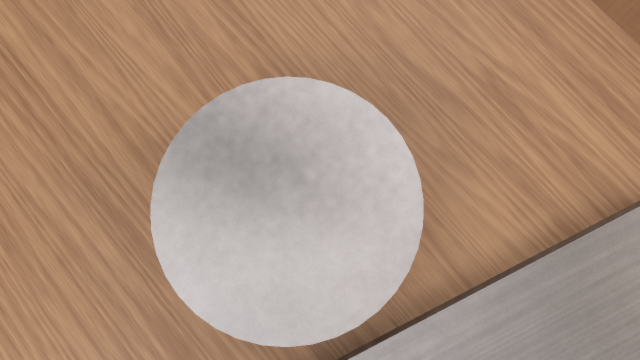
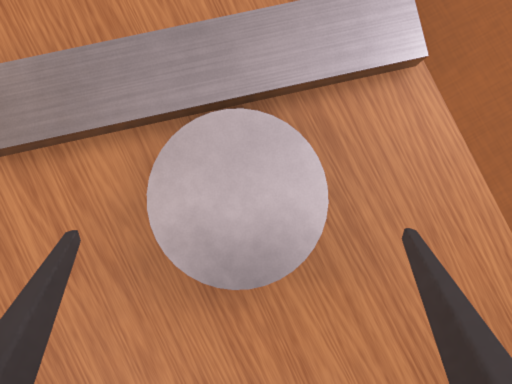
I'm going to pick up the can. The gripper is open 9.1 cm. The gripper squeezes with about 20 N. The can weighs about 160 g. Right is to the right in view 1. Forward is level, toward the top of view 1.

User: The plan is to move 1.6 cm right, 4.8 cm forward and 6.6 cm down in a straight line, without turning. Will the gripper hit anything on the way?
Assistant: No.
